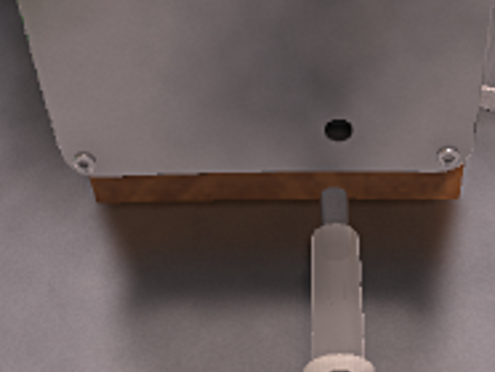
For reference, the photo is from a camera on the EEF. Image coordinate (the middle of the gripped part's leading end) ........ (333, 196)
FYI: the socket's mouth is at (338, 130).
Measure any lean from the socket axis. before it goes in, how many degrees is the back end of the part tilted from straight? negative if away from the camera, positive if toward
-5°
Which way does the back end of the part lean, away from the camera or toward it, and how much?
Away from the camera, 5 degrees.
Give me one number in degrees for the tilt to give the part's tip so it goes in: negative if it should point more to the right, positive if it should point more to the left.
-2°
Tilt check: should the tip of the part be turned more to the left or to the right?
right
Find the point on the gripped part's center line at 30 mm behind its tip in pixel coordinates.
(337, 326)
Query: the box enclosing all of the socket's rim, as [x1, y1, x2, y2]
[324, 119, 352, 141]
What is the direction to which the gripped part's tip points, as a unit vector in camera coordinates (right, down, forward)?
[-0.03, -0.85, 0.52]
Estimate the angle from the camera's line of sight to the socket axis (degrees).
37°
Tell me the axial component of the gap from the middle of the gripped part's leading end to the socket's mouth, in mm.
20 mm
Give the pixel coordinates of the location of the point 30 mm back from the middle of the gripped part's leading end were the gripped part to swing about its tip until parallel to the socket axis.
(332, 317)
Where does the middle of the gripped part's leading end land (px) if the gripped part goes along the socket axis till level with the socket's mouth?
(334, 133)
